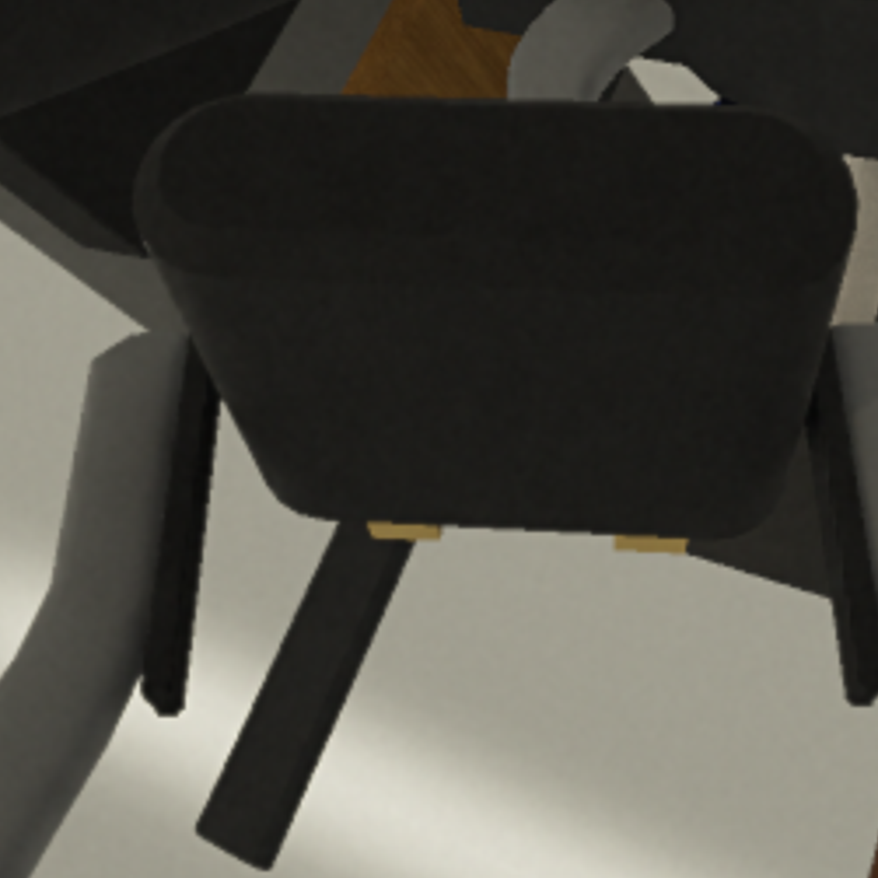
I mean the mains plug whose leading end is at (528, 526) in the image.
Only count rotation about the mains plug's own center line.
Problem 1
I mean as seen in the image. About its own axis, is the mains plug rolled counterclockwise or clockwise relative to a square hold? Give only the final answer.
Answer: Clockwise
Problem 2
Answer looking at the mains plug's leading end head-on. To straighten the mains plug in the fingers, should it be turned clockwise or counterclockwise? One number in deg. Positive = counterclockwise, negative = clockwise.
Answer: -5
